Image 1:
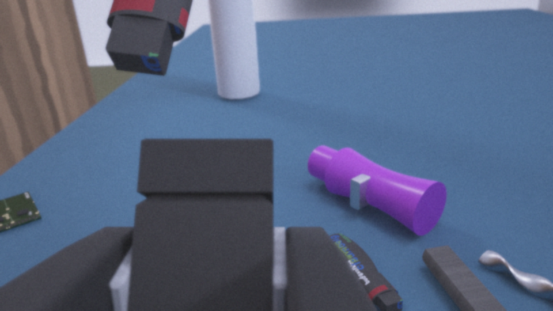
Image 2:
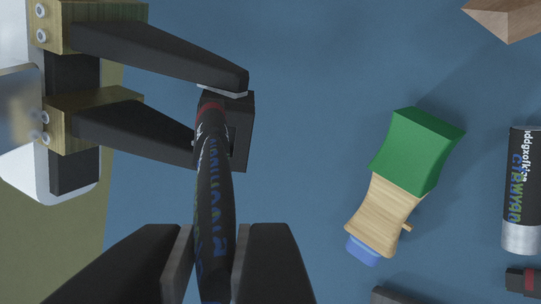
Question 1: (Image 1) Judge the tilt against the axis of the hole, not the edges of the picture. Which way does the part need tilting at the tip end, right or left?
Right

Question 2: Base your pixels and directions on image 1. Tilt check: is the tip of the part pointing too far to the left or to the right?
left

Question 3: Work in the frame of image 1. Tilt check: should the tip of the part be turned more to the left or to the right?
right

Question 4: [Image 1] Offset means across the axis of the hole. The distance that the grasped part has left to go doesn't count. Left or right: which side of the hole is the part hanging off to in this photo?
left

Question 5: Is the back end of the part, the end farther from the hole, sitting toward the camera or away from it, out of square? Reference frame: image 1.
Away from it

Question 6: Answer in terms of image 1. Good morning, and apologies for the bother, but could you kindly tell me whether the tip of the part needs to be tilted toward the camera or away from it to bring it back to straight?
Away

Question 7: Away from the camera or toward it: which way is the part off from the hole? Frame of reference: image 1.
toward

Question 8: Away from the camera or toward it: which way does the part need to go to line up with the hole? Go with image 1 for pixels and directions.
away

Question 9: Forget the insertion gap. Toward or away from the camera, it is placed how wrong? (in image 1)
Too much toward the camera
